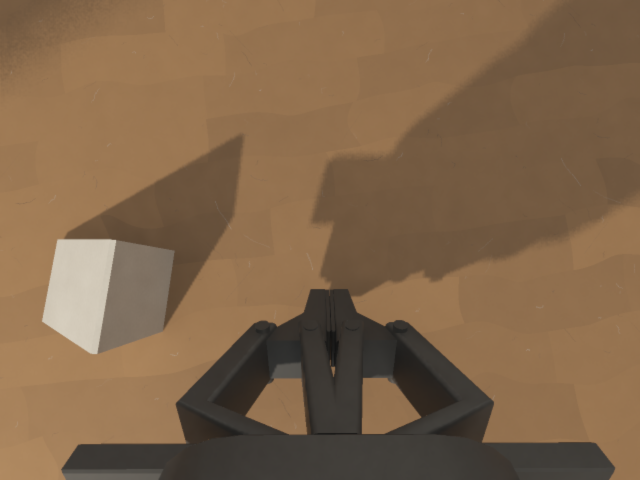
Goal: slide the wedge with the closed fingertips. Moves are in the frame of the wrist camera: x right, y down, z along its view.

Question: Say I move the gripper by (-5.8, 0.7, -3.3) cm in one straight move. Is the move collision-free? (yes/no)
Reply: yes

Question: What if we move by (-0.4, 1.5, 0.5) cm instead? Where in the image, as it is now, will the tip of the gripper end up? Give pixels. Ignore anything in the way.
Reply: (319, 339)
